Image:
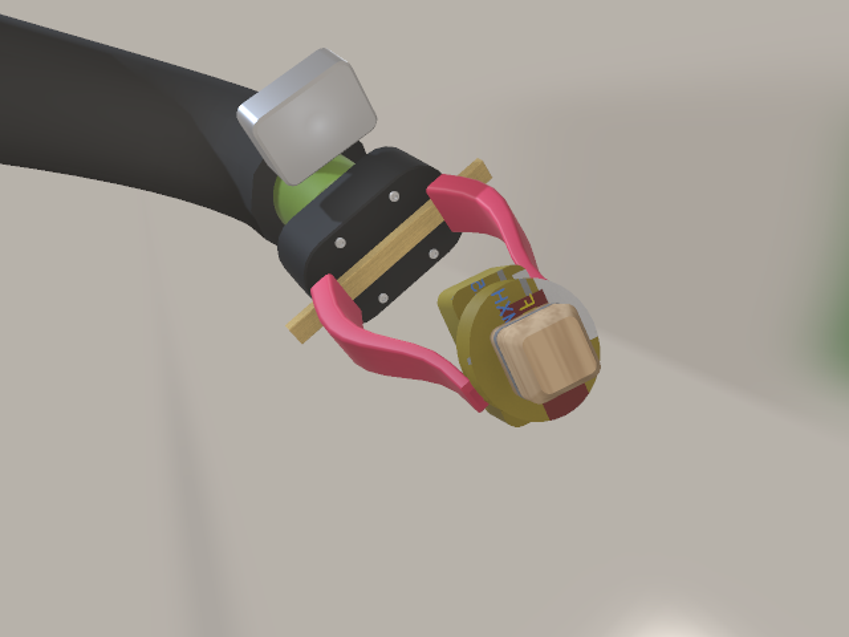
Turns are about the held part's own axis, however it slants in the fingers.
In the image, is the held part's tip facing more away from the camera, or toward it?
Toward
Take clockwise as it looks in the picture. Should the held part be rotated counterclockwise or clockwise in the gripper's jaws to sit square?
Counterclockwise
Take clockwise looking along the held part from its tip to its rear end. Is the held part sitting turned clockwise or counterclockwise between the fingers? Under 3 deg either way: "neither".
Clockwise
